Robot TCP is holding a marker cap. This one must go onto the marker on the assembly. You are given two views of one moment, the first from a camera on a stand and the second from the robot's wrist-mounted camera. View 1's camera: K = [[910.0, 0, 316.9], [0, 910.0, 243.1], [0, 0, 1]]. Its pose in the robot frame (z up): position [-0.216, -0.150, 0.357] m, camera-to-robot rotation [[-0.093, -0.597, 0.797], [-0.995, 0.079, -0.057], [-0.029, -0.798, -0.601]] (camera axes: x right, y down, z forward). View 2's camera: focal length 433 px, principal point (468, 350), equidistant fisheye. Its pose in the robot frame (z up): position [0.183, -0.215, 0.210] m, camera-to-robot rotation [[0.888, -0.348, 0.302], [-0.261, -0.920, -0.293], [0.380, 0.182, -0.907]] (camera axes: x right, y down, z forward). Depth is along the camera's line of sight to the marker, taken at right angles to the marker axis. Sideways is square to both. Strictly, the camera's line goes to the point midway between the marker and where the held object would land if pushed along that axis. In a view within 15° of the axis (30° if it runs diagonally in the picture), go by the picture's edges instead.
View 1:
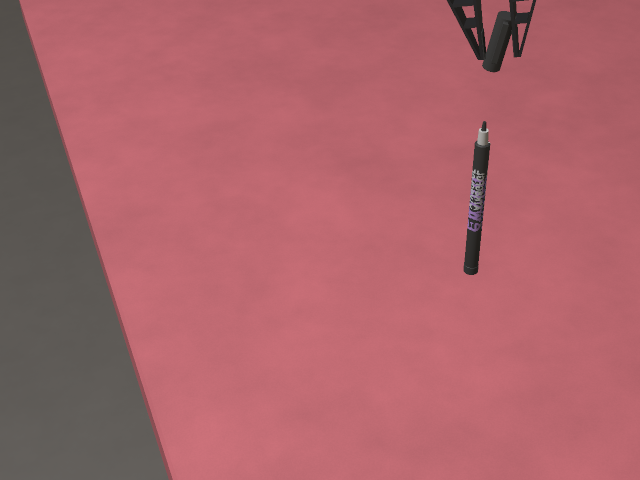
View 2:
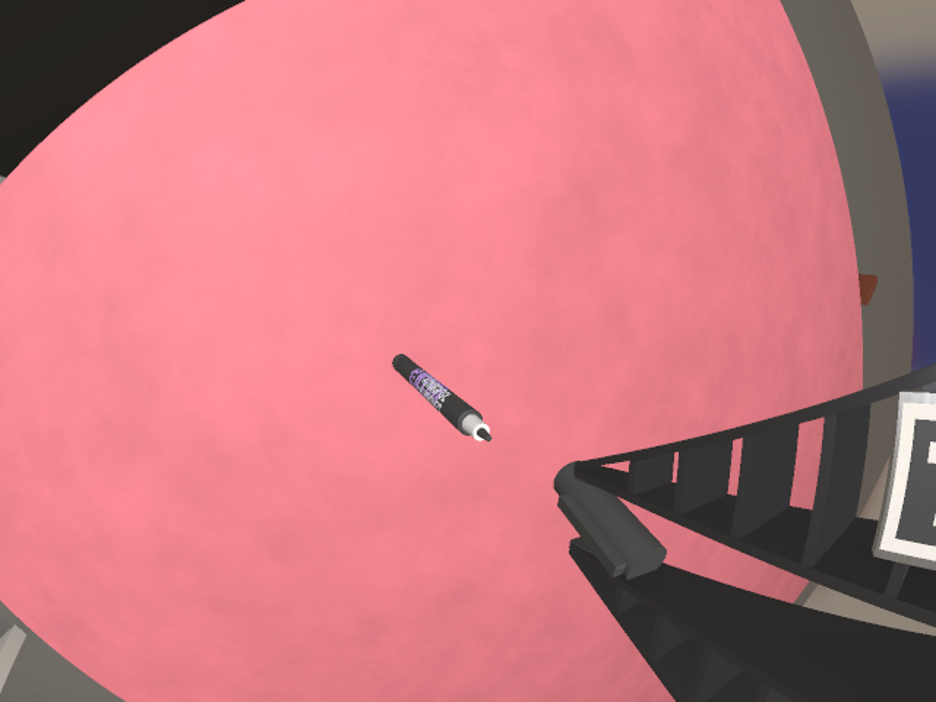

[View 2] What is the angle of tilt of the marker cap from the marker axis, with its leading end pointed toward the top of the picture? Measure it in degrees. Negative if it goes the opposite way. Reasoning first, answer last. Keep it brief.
Leading end at (570, 476)
30 mm back along its center line: (643, 561)
If it were straight, that would be at (656, 538)
The difference has a component of 26.7 px toward the bottom of the picture
At about 5.16 px/mm, that's 26.7 / 5.16 = 5.2 mm
Its rear end leans asin(5.2 / 30) = 10° that way, so its leading end points toward the top of the picture
Answer: 10
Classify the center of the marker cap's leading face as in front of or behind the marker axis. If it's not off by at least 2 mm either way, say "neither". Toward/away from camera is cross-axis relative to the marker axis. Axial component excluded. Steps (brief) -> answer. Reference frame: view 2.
View 2: leading end at (570, 476), marker at (488, 438)
View 1: leading end at (491, 67), marker at (484, 121)
Let g be the gap along the axis, d the offset away from view 2's camera, and s the offset downward in view 2
s ≈ -5.2 mm
In view 2 it looks 21.3 mm out along the axis: 0.55 g + 0.83 d + 0.03 s = 21.3
In view 1 it looks 29.2 mm out along the axis: 0.87 g + 0.36 d - 0.33 s = 29.2
Solving: g = 28.8 mm, d = 6.8 mm
Answer: Behind
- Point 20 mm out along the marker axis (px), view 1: (487, 89)
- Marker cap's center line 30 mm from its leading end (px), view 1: (506, 17)
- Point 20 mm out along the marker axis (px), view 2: (522, 467)
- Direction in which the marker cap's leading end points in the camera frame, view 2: [-0.32, -0.36, 0.88]
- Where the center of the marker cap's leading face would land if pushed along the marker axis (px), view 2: (514, 436)
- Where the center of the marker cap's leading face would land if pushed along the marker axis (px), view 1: (486, 114)
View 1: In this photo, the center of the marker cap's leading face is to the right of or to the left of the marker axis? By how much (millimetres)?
Right, 0.7 mm
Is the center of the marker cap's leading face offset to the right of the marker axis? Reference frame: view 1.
Yes
